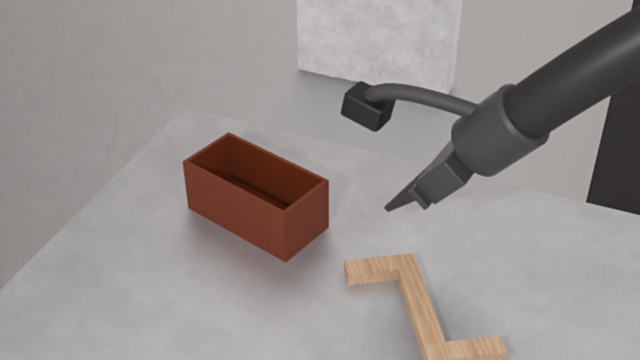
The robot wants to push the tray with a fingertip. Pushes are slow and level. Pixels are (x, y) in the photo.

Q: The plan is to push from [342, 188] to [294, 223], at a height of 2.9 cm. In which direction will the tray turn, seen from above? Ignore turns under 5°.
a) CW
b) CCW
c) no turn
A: a
